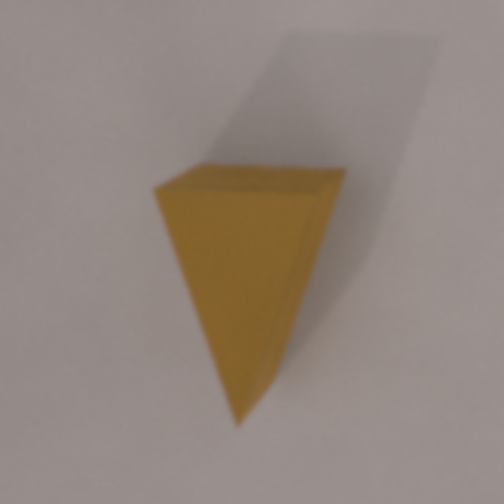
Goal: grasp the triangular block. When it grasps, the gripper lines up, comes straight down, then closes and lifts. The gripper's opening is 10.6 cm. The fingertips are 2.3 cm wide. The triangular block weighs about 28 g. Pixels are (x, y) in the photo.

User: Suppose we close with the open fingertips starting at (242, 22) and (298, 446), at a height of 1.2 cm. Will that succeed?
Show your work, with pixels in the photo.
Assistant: Way in: clear.
The fingers overlap it by 1.8 cm from their tips.
Width at the pads: 5.7 cm
Once gripped, the pads press on it about 5° from head-on.
Weight: about 28 g
Center of mass: (255, 255), 0.7 cm horizontally from the middle of where it's gripped
The pads can hold that.
Answer: Yes.
